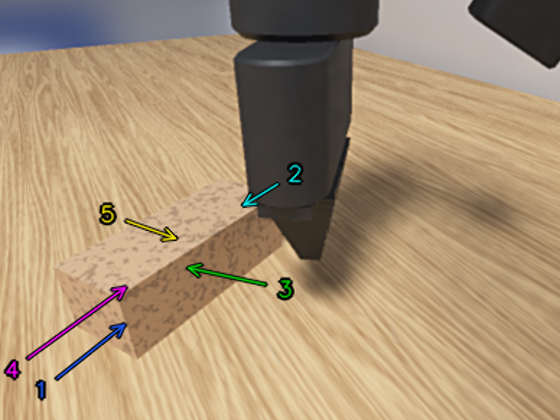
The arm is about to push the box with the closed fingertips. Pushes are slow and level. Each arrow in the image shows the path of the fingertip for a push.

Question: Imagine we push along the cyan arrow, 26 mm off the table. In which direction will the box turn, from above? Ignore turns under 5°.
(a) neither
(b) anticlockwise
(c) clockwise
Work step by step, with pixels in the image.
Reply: The push goes from [277, 184] to [244, 204].
In the image, it goes mostly left.
The center of mass is at [186, 254]. Projected to the push's height, it's at [183, 242].
The push's line passes through the center of mass.
Pushing left, through the center of mass, slides it with almost no turn.
Answer: a
